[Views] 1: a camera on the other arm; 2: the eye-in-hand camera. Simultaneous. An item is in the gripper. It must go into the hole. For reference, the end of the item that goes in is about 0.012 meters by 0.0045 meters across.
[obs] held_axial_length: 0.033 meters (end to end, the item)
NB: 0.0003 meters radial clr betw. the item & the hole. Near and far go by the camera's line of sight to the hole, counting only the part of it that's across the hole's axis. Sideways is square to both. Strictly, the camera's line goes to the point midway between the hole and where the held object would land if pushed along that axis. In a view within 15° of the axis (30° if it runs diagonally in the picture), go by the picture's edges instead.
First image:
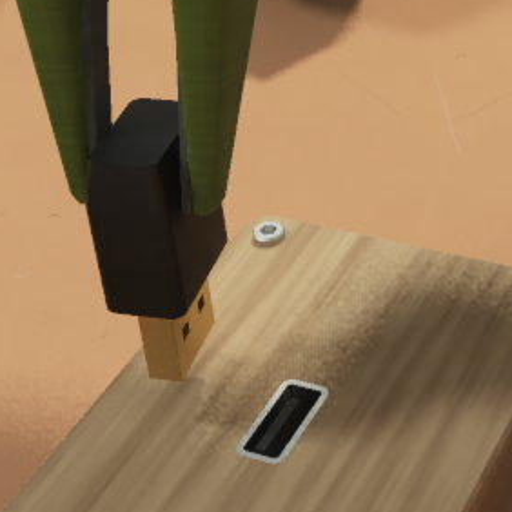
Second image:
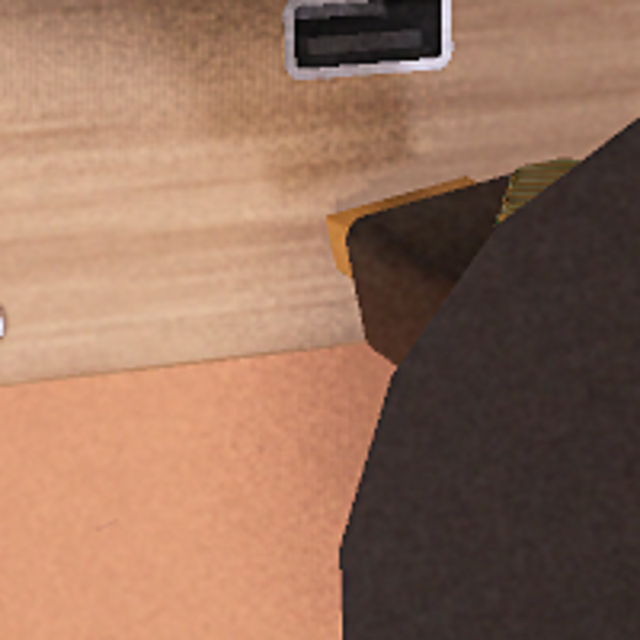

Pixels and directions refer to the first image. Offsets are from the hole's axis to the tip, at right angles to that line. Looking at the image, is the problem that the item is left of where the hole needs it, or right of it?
It's left of it.

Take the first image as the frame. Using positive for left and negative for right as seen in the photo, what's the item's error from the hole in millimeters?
+10.8 mm

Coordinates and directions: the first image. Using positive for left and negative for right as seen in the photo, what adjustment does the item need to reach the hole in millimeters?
-10.8 mm

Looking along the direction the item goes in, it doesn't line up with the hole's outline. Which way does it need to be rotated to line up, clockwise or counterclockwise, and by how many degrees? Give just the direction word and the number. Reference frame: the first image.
clockwise 10

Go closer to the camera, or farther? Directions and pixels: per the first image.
Closer.
